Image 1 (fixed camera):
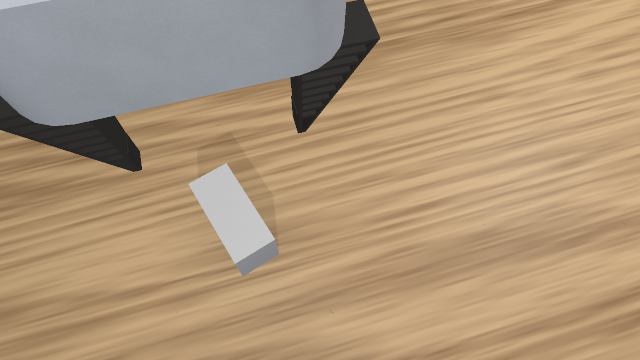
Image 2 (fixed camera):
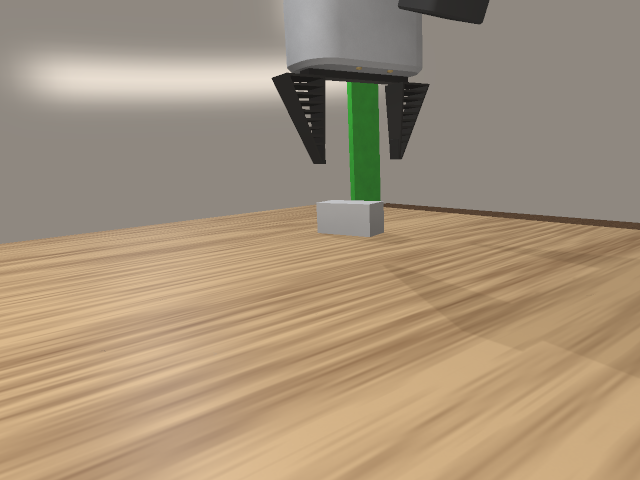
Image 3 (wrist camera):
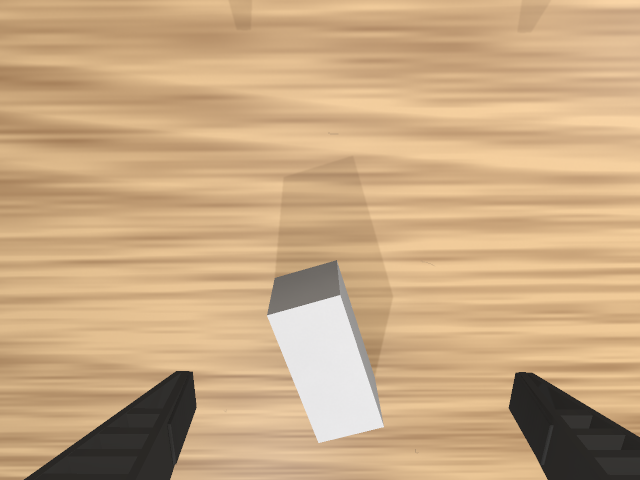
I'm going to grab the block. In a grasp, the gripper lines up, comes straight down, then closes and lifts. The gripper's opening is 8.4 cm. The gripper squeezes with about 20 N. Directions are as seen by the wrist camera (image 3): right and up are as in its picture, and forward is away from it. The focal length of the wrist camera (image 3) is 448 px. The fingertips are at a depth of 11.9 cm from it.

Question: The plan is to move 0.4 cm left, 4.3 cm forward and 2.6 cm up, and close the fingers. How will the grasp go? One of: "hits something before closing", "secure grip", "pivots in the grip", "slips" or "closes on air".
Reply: slips

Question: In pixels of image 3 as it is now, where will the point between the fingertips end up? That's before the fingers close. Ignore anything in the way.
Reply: (333, 277)

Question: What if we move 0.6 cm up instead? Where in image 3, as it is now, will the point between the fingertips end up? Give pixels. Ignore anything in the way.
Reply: (353, 367)

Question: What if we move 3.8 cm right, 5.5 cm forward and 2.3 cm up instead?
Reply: (440, 284)

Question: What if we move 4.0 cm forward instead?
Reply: (345, 351)

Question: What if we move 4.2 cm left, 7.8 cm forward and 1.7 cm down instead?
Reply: (245, 369)
